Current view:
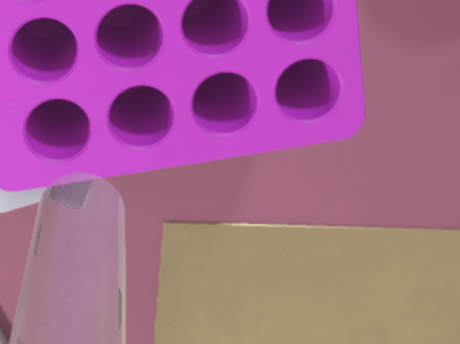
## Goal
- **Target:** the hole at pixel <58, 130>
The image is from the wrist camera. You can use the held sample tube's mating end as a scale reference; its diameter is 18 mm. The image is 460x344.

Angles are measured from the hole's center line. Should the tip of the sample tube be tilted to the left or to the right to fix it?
The tip should be tilted to the left.
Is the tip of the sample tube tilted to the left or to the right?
The tip is tilted to the right.
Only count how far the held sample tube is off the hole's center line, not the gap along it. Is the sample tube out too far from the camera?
No
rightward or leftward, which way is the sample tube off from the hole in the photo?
rightward
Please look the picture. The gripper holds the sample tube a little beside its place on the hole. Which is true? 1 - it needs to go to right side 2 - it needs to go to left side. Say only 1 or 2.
2
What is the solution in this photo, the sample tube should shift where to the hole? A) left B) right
A
